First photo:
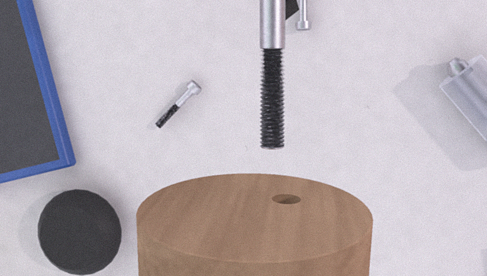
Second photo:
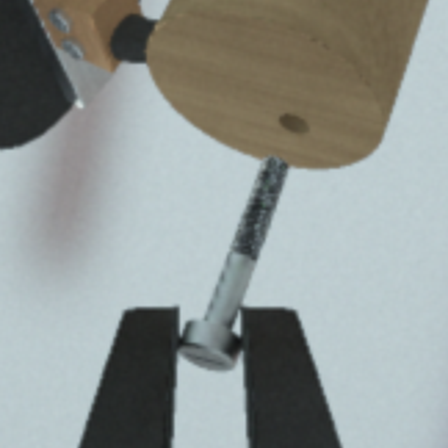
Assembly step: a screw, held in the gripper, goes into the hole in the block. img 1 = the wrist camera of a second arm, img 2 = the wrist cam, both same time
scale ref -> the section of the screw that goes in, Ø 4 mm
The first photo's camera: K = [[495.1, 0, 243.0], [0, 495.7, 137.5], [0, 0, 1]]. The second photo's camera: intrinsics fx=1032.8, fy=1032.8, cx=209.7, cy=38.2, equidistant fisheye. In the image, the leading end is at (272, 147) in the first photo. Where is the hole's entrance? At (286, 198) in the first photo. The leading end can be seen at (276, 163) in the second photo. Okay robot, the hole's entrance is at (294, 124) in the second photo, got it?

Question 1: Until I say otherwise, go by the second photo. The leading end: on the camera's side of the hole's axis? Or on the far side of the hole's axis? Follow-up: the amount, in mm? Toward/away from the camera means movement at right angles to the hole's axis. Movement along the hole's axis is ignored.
3 mm to the camera's side

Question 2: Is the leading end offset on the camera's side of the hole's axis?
yes

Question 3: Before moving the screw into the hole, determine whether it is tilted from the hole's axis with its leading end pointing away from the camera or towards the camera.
away

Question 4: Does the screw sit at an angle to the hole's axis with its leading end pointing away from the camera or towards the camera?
away

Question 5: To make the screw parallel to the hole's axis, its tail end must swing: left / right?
left

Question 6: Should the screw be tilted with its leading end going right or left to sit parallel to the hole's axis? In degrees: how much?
2° right
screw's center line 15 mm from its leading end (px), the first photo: (272, 50)
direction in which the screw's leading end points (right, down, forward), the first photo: [0.01, 0.98, 0.18]
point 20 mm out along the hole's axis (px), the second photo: (244, 245)
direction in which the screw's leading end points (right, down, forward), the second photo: [0.32, -0.75, 0.58]
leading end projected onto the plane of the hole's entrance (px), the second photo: (296, 114)
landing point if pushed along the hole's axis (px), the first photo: (270, 197)

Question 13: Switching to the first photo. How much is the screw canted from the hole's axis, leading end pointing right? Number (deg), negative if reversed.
1

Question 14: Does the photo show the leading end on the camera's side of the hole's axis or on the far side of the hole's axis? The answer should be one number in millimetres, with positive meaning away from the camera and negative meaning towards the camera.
1
